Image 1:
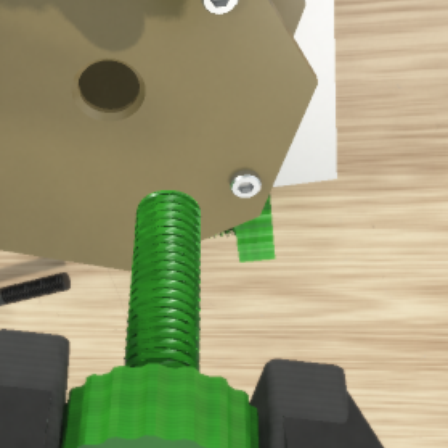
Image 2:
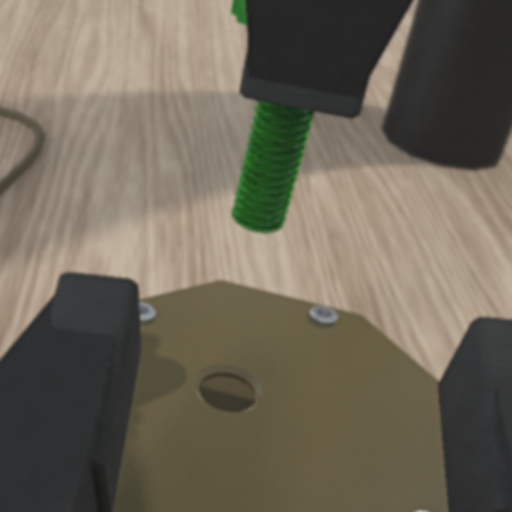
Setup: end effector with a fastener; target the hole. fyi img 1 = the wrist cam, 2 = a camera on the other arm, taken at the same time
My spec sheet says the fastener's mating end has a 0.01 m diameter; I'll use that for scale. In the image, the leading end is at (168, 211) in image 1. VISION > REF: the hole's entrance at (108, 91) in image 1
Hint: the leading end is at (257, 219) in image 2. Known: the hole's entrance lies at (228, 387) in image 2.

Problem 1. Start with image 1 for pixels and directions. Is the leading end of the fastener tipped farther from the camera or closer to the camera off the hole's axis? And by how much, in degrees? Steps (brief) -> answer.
Leading end at (168, 211)
30 mm back along its center line: (160, 380)
If it were straight, that would be at (162, 376)
The difference has a component of 3.9 px farther from the camera
At about 4.42 px/mm, that's 3.9 / 4.42 = 0.9 mm
Its rear end leans asin(0.9 / 30) = 2° that way, so its leading end points closer to the camera
So: Closer, 2°
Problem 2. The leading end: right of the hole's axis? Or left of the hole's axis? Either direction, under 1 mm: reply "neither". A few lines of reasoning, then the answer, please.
Leading end at (168, 211), hole at (108, 91)
Gap along the axis ≈ 29.9 mm
Pushed straight in, it lands at (172, 91)
Its miss has a component of 64.5 px right
Scale that way ≈ 5.71 px/mm
Offset = 64.5 / 5.71 = 11.3 mm
So: Right
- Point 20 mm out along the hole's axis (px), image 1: (99, 166)
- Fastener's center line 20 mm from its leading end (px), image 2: (283, 116)
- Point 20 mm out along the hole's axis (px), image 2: (247, 300)
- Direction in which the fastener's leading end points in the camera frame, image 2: [-0.18, 0.82, 0.54]
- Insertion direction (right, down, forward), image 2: [-0.15, 0.83, 0.54]
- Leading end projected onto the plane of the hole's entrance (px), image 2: (229, 349)
